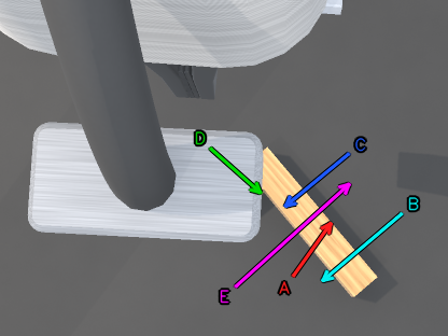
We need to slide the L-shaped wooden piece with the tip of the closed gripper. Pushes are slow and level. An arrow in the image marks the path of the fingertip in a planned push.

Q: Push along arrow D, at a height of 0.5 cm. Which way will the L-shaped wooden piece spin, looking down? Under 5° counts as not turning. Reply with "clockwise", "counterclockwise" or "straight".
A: straight
